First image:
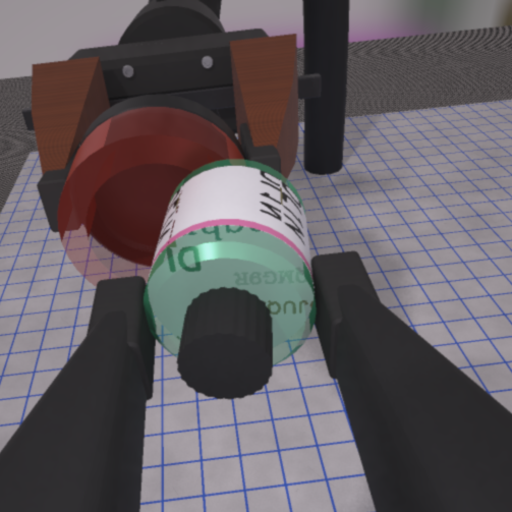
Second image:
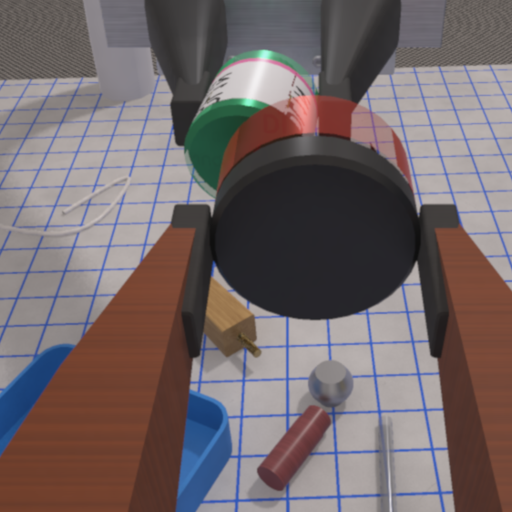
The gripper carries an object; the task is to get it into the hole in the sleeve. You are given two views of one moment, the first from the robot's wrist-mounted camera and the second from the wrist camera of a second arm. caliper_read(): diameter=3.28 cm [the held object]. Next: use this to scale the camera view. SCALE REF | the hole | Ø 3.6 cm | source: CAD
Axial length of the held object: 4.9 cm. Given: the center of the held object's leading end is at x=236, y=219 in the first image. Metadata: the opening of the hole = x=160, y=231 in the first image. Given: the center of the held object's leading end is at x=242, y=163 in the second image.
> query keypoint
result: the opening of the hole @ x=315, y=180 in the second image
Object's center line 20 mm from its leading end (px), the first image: x=232, y=269
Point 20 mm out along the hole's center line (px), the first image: x=157, y=279
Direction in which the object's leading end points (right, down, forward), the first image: [0.05, -0.65, 0.76]
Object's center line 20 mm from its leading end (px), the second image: x=256, y=125
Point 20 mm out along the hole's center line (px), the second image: x=315, y=140
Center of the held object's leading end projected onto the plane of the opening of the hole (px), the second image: x=241, y=170
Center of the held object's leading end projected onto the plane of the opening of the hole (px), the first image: x=235, y=212
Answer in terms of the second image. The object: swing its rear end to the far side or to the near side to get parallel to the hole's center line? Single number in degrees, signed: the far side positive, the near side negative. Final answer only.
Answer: +0.8
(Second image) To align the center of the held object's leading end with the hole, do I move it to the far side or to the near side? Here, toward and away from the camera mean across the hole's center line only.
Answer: Far side
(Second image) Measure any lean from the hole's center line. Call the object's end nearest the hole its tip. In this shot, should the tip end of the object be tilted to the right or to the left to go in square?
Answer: It should be tilted to the right.
